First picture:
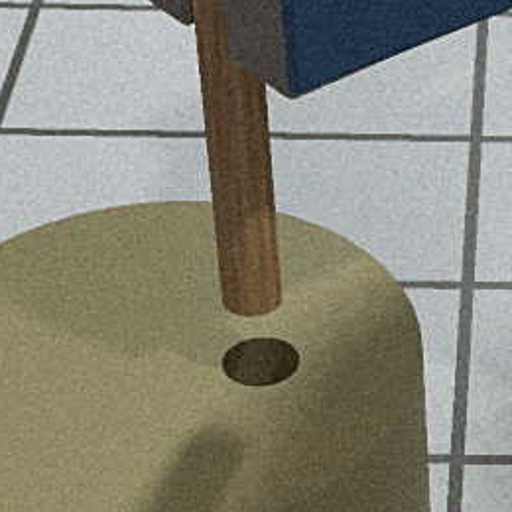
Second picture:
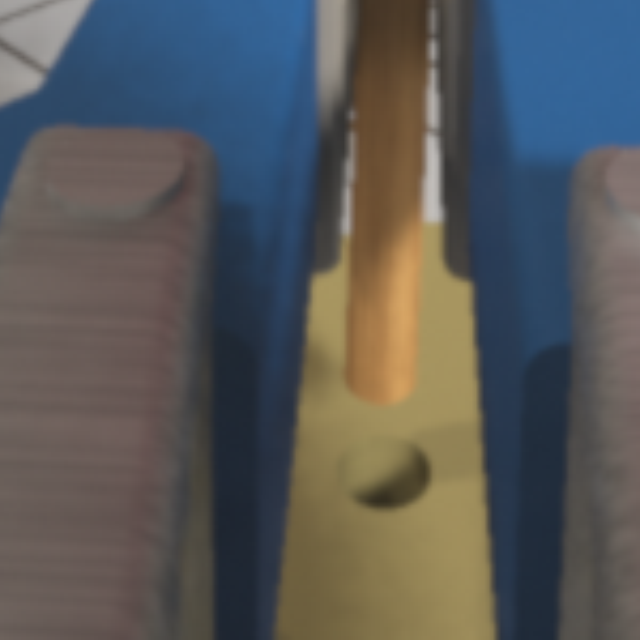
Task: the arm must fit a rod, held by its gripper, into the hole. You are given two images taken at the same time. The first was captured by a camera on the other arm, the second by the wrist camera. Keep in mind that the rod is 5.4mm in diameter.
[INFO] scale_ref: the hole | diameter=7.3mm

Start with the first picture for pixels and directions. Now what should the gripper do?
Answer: Swing the rod's top 2° toward the viewer, pivoting on its bottom. Then slide it straight in.
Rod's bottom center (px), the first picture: (252, 299)
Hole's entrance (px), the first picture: (260, 361)
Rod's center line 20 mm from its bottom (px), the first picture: (235, 106)
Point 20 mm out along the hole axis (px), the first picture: (240, 184)
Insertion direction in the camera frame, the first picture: [-0.03, 0.71, 0.70]
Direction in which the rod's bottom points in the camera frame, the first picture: [-0.05, 0.74, 0.67]
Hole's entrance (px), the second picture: (384, 471)
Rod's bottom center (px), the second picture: (380, 376)
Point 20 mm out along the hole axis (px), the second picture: (388, 236)
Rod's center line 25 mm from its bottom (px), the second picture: (392, 80)
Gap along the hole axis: 0.78 cm
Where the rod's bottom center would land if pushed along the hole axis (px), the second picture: (378, 466)
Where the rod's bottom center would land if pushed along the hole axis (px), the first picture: (260, 365)

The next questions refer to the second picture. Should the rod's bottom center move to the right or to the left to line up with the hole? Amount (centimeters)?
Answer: Right, 0.04 cm
